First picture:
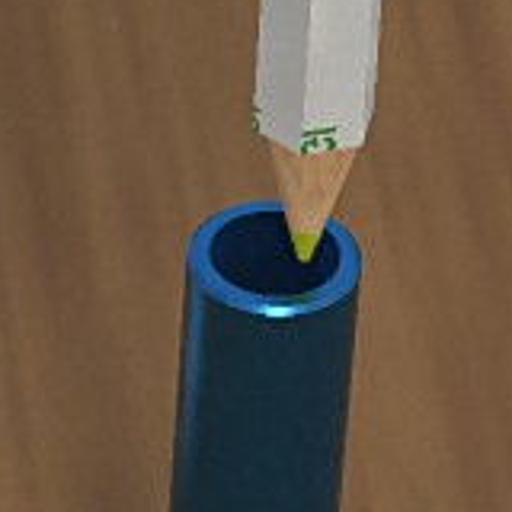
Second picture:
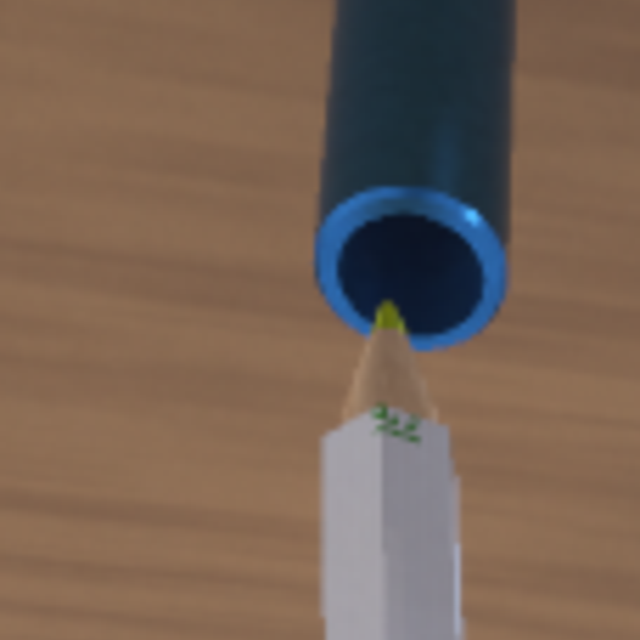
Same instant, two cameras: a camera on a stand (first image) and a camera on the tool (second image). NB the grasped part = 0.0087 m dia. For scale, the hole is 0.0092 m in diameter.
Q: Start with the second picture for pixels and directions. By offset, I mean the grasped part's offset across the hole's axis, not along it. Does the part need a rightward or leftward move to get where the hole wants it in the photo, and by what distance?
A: Rightward, 1 mm
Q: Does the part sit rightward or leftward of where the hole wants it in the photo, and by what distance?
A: Leftward, 1 mm
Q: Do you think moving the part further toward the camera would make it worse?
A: No
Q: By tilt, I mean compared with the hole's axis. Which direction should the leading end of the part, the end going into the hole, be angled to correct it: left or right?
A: right
